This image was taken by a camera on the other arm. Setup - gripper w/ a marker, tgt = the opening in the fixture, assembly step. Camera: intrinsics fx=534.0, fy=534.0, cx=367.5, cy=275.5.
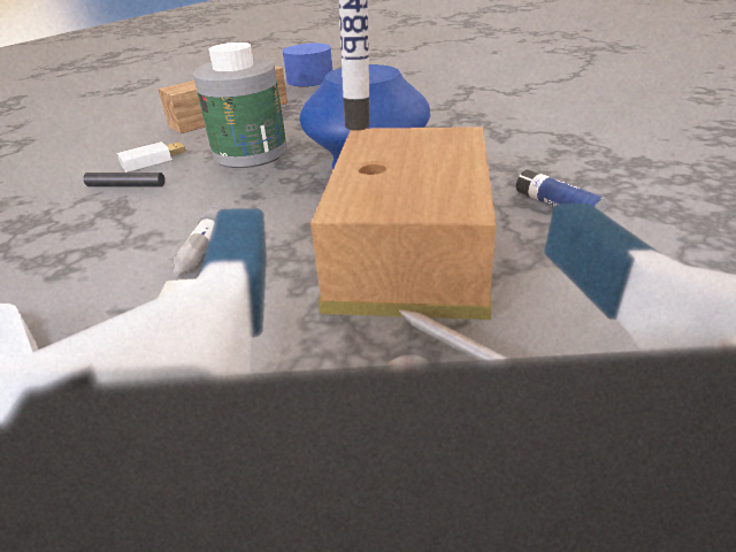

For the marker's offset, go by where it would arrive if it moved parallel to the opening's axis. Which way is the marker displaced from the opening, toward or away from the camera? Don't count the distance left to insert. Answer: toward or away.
away
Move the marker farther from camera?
No
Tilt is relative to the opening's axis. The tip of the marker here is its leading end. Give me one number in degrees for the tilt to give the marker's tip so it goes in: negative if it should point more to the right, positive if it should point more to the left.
-2°
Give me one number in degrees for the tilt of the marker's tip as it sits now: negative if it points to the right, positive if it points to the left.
+2°
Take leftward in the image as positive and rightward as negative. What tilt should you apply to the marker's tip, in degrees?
-2°
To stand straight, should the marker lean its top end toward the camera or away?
toward
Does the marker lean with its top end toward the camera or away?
away
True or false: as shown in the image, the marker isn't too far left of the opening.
False
